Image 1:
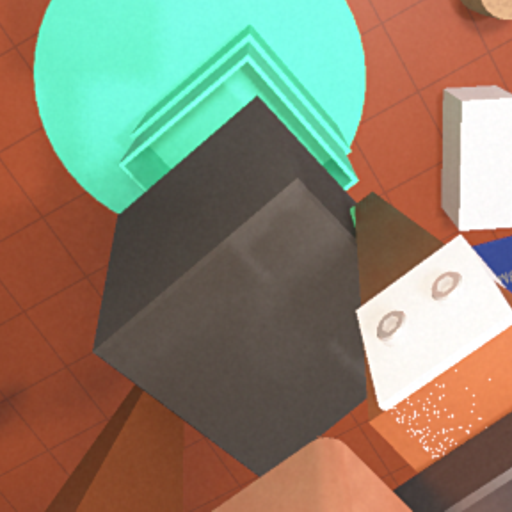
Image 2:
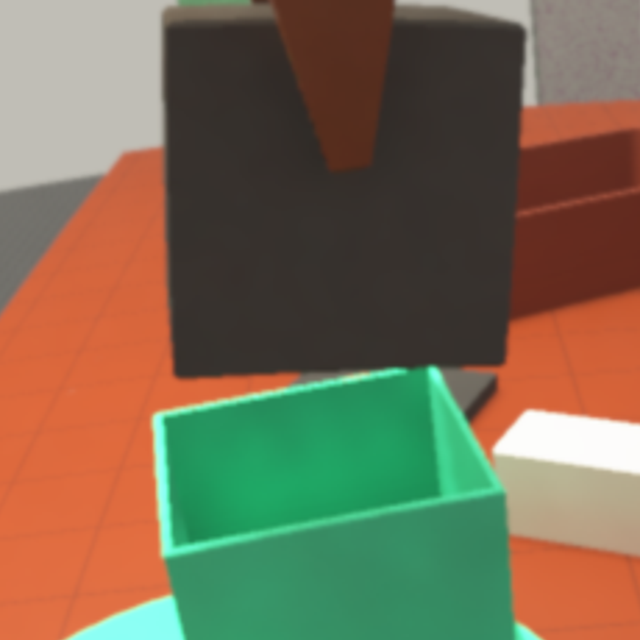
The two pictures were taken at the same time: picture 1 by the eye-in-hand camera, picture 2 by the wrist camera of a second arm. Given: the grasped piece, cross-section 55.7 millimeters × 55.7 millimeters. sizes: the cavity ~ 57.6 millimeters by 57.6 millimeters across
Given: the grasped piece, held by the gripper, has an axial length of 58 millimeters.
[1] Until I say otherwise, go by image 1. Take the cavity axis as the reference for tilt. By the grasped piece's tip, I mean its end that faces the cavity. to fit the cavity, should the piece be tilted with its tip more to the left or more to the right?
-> right
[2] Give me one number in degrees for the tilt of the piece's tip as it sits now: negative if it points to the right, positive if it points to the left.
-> +8°
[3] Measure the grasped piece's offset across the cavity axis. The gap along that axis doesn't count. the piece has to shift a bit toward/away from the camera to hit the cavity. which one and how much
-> toward, 4 mm
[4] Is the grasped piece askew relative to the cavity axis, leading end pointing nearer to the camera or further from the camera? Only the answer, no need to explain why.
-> nearer
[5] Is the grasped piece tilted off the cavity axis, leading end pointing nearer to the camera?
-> yes
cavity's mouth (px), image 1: (239, 173)
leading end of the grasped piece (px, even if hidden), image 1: (246, 213)
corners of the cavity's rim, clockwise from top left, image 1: (123, 166), (247, 60), (352, 180), (231, 276)
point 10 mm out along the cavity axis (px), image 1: (238, 184)
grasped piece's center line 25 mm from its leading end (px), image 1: (258, 258)
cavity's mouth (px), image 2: (312, 447)
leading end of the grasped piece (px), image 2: (320, 326)
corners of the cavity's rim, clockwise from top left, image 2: (161, 415), (427, 367), (495, 487), (171, 549)
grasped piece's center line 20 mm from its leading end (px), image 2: (322, 221)
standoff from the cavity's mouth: 24 mm
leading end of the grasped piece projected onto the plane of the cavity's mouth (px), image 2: (337, 443)
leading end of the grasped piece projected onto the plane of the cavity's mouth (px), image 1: (247, 183)
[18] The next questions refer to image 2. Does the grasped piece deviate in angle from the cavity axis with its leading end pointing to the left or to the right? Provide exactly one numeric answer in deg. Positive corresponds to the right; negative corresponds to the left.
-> -8
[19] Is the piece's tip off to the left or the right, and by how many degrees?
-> The left, 8°
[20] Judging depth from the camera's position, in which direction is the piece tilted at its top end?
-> Away from the camera's position
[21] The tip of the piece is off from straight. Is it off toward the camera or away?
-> toward
